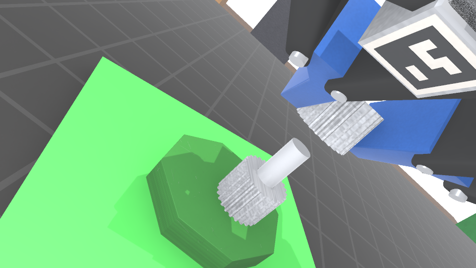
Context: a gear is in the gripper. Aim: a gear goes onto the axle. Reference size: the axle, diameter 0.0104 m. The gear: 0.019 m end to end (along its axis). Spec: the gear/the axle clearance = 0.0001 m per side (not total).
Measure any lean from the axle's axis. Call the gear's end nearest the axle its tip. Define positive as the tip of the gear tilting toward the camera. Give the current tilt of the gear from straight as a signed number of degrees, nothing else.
5
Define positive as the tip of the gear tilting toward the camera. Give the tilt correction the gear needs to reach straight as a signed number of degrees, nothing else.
-5
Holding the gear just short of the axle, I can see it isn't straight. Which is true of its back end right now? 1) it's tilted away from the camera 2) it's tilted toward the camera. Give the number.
1
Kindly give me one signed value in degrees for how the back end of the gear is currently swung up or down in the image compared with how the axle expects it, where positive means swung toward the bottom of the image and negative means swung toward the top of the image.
-3°
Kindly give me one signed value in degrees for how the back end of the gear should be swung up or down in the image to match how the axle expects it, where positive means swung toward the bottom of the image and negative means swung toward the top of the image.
+3°
